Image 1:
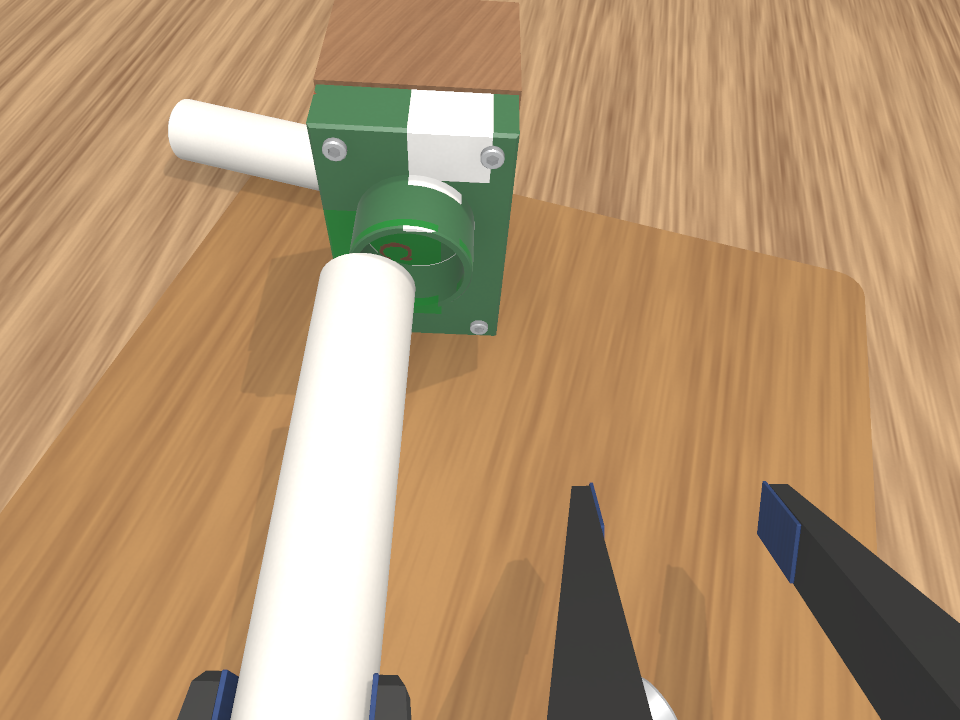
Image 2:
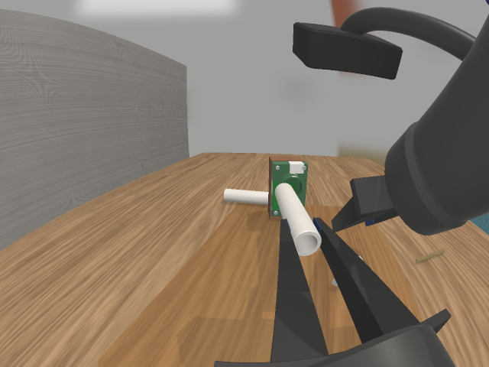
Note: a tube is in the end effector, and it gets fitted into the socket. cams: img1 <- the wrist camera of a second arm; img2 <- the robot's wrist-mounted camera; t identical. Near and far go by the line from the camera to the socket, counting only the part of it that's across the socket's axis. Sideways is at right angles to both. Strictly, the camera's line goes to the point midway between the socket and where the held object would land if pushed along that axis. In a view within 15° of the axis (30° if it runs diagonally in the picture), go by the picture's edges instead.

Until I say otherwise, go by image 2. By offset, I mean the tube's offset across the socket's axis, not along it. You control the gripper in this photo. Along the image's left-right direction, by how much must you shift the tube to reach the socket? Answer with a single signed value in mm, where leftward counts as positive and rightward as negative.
-11.6 mm

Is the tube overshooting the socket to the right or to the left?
left

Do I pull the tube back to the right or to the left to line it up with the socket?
right
